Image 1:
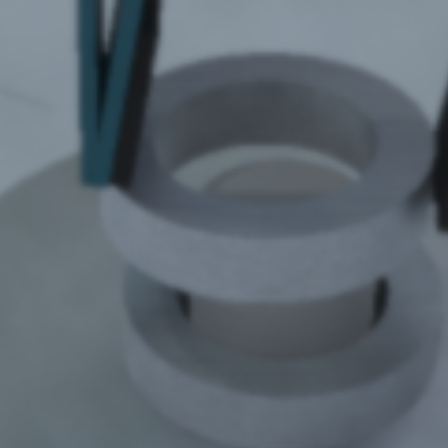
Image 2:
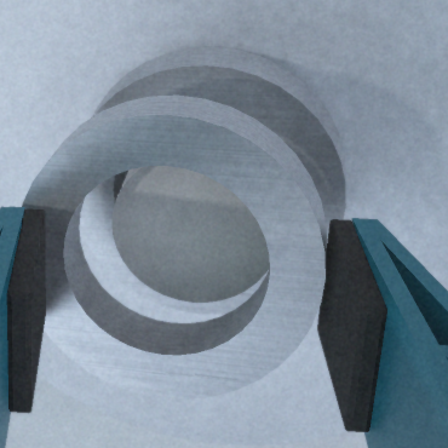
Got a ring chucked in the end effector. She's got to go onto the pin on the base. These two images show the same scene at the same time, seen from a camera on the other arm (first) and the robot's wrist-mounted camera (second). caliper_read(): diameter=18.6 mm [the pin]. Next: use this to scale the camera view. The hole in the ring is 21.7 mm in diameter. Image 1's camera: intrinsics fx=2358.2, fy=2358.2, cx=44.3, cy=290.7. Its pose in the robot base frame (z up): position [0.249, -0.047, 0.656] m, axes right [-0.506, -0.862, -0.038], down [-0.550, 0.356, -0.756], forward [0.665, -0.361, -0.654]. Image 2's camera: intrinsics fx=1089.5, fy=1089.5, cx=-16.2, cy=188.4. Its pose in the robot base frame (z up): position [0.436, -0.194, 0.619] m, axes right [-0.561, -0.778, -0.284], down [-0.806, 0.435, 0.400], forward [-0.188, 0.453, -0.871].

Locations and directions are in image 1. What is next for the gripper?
Swing the ring's rear end 4° to the near side, pivoting on its leading end. Move the ring 2.0 mm right. Then guide it straight on.
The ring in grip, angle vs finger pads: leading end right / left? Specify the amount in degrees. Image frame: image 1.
10° right
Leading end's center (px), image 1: (265, 205)
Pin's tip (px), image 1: (284, 216)
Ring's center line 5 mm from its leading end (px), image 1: (265, 163)
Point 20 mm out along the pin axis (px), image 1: (290, 50)
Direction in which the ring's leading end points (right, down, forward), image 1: [0.05, 0.80, 0.60]
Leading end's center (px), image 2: (174, 235)
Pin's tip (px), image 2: (194, 229)
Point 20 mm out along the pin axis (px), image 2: (169, 320)
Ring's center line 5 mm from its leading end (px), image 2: (167, 253)
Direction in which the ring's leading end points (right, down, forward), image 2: [0.30, -0.34, 0.89]
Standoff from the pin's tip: 1.5 mm
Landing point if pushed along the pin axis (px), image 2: (176, 229)
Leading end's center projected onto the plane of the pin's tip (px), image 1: (264, 217)
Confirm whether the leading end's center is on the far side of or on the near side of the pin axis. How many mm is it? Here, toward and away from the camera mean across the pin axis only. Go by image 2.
0.6 mm to the far side
